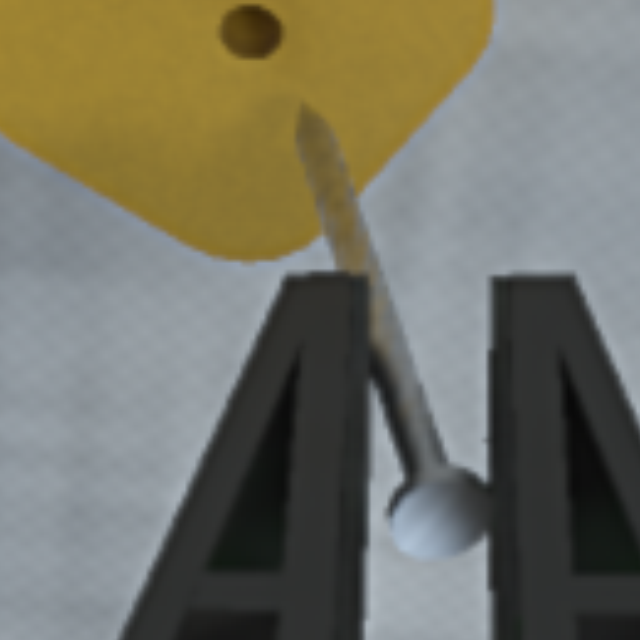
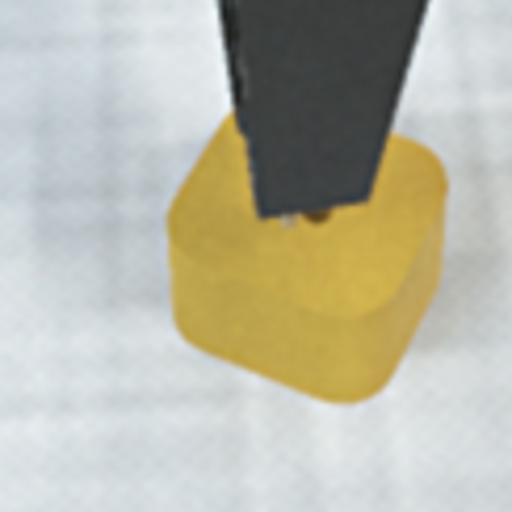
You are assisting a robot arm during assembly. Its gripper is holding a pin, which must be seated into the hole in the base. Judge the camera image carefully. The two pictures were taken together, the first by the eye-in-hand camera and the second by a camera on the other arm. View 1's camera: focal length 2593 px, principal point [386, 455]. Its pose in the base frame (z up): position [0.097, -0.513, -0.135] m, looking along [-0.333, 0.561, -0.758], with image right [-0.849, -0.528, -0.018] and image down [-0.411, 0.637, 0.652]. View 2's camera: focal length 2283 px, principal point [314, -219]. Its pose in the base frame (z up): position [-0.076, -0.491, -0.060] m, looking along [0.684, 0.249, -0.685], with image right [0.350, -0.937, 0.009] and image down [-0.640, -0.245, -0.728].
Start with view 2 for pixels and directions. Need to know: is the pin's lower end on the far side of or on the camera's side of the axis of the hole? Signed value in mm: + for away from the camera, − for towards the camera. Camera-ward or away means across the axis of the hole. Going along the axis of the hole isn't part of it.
-3.7

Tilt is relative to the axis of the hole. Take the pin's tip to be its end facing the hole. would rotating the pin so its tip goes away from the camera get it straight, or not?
no

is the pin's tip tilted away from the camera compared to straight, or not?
yes

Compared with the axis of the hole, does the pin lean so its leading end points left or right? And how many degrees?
Left, 3 degrees

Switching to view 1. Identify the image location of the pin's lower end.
[303, 103]

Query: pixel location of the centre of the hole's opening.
[251, 32]

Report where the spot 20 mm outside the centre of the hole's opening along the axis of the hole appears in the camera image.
[228, 236]

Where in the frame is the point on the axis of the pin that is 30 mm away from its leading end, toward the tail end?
[411, 425]

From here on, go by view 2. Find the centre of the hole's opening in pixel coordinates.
[317, 209]

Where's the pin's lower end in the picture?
[287, 230]

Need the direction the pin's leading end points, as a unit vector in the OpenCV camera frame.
[-0.06, 0.56, 0.83]

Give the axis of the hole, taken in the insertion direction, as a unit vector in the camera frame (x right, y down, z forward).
[-0.01, 0.73, 0.69]

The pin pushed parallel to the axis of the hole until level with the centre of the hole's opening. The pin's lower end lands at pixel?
[287, 237]

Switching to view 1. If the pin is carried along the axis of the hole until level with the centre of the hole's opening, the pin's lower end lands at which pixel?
[304, 90]

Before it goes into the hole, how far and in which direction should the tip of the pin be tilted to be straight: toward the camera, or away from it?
2° toward the camera

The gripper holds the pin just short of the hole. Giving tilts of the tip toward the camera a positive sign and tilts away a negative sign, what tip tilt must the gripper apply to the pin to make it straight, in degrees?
+2°
